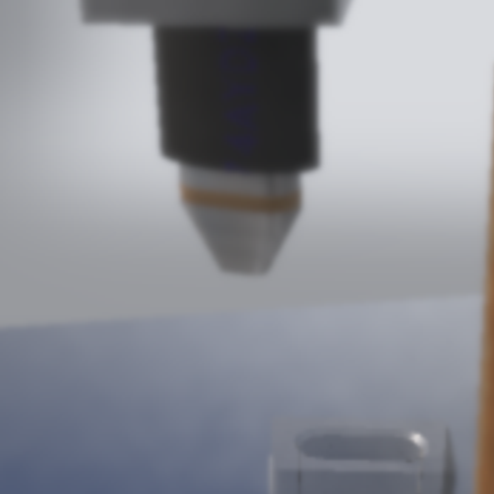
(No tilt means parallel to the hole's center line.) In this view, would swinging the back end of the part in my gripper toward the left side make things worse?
Yes
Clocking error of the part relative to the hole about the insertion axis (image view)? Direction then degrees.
CW 22 deg
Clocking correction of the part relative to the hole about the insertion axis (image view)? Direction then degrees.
CCW 22 deg
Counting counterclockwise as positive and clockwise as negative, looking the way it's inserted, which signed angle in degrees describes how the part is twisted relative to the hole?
-22°
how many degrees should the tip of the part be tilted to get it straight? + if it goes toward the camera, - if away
+3°
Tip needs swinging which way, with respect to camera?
Toward the camera.
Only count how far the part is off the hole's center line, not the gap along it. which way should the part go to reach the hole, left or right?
right
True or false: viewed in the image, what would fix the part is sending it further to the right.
True
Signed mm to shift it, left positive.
-7.3 mm
